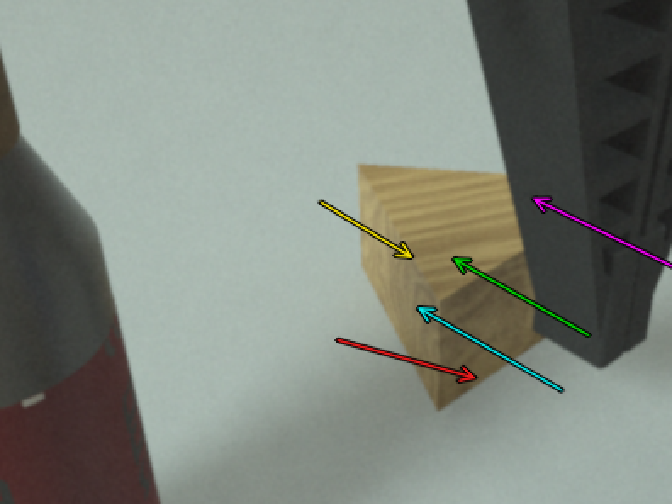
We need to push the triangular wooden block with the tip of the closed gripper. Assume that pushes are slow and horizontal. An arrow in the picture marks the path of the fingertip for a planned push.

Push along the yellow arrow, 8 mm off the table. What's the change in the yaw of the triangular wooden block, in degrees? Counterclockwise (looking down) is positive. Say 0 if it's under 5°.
6
